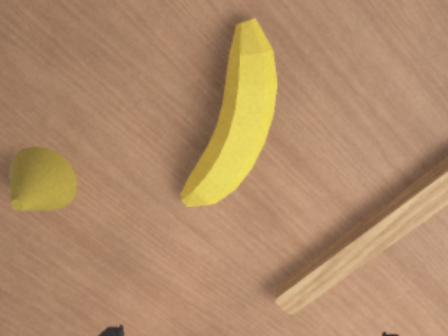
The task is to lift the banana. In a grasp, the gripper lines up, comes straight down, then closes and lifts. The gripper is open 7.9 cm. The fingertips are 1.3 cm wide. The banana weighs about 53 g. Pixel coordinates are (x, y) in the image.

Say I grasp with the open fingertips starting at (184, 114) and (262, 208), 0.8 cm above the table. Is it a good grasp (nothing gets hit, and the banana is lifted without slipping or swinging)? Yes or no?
Yes
